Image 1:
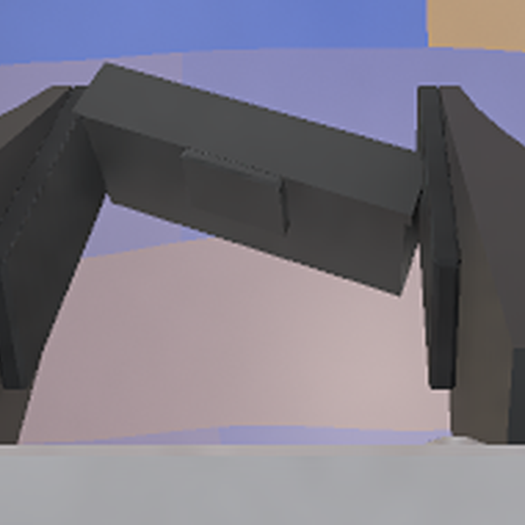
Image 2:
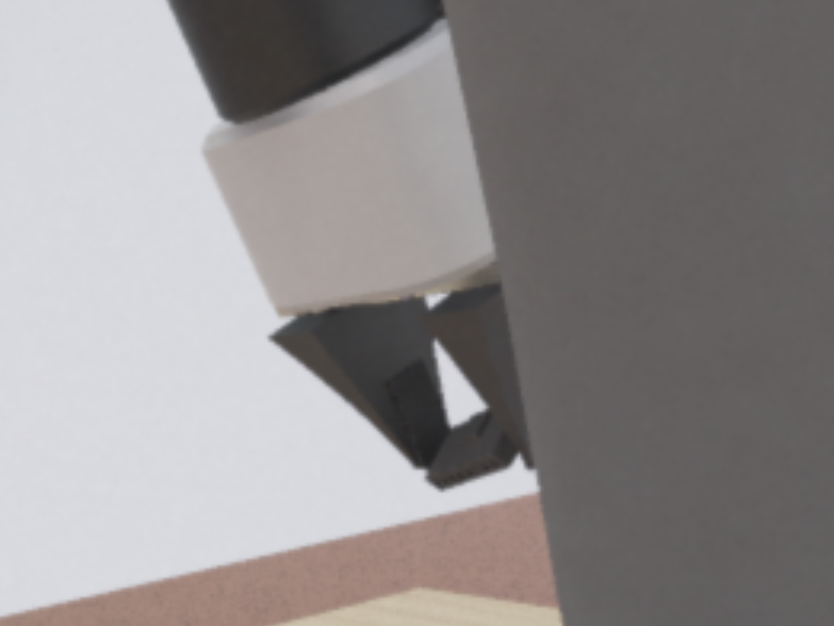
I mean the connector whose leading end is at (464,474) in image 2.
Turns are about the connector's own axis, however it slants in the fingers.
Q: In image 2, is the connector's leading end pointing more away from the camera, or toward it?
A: toward
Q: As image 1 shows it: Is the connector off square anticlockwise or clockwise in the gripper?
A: clockwise
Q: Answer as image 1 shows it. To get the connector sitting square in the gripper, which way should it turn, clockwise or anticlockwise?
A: anticlockwise
